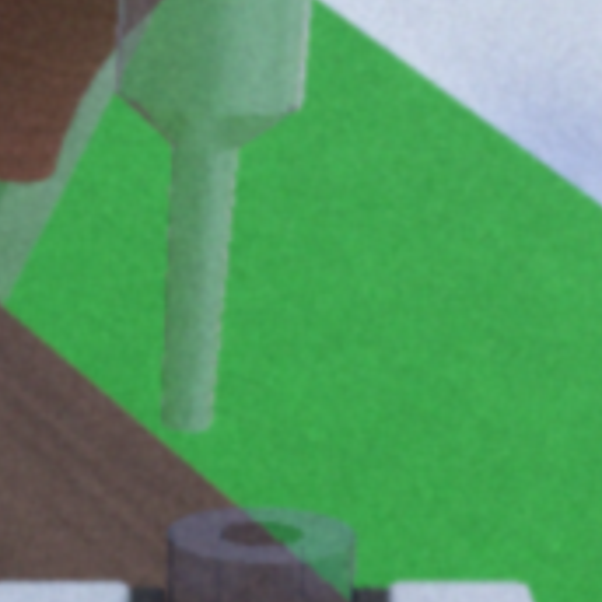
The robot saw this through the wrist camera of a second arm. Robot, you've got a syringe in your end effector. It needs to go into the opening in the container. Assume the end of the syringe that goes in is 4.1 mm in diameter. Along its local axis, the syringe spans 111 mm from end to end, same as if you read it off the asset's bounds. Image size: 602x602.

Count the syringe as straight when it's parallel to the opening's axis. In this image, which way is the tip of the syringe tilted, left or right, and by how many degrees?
Left, 3 degrees
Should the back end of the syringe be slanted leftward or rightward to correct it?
It should be slanted leftward.
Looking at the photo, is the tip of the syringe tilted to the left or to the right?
To the left.
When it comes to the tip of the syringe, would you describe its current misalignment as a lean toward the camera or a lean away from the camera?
Away
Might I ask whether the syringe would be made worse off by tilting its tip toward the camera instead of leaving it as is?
No
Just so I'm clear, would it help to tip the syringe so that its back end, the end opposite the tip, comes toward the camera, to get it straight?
No
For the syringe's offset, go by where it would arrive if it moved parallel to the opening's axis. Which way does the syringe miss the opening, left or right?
left
